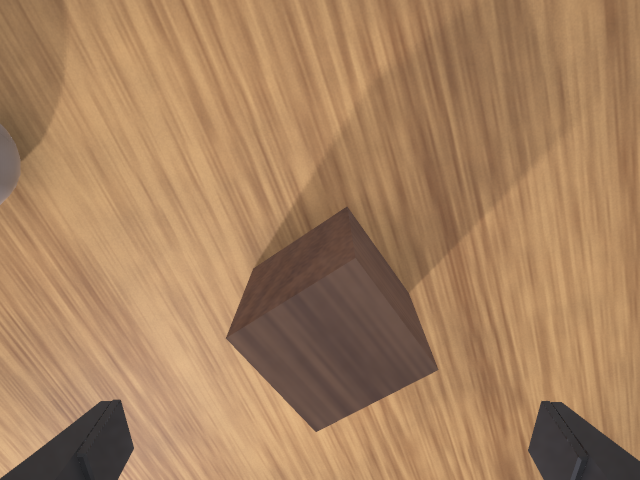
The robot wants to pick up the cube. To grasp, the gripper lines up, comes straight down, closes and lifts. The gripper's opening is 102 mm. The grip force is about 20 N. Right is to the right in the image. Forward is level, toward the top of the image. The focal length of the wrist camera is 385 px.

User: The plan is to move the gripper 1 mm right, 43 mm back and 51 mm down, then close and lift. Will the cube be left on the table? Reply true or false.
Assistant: true

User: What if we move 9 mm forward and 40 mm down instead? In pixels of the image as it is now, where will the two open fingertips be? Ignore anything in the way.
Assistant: [179, 308] and [479, 307]

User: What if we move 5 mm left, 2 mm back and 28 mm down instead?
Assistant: [156, 358] and [473, 358]

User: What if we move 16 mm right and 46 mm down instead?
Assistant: [231, 321] and [514, 320]
